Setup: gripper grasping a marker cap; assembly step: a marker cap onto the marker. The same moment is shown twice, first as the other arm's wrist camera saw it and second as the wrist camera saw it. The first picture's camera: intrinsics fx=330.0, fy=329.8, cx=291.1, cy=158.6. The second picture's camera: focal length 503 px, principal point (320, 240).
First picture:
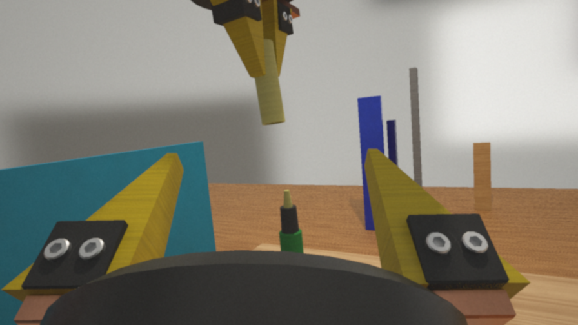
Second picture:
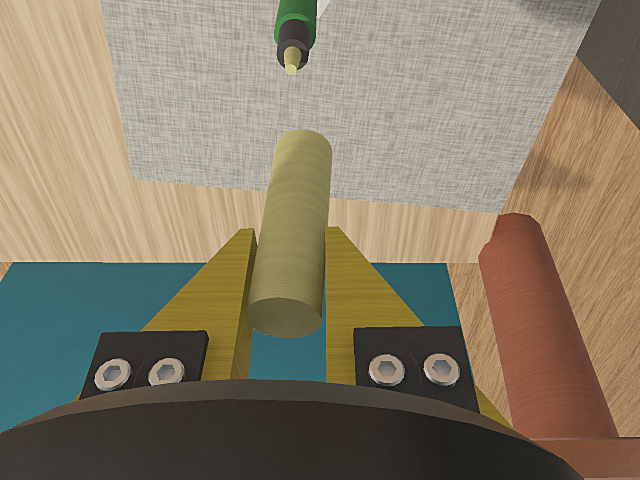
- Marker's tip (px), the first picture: (286, 190)
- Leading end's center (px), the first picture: (273, 123)
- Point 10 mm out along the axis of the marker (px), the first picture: (285, 174)
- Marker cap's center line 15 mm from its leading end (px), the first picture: (269, 98)
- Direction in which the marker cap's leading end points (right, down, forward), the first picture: [0.16, 0.99, 0.02]
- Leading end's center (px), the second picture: (303, 151)
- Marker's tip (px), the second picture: (291, 69)
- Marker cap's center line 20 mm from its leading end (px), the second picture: (296, 210)
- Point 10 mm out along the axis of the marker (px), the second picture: (289, 85)
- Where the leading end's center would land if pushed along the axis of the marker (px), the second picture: (308, 74)
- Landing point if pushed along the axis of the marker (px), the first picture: (280, 192)
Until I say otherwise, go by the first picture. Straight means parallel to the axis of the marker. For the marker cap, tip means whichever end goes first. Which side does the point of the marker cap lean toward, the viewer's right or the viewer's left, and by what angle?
The viewer's right, 3.9°
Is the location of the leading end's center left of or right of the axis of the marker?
Left
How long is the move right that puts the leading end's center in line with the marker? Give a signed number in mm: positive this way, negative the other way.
+4.0
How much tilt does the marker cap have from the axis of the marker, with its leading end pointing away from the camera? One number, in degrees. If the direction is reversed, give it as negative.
-5.6
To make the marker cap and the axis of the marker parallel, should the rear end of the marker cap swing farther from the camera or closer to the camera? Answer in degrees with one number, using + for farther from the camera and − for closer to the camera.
-5.6
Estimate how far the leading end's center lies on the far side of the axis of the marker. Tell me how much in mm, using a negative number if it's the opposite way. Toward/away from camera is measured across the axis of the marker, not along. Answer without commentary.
-3.7
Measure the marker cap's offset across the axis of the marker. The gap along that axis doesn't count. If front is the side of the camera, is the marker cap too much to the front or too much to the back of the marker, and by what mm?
Too much to the front, 3.7 mm.
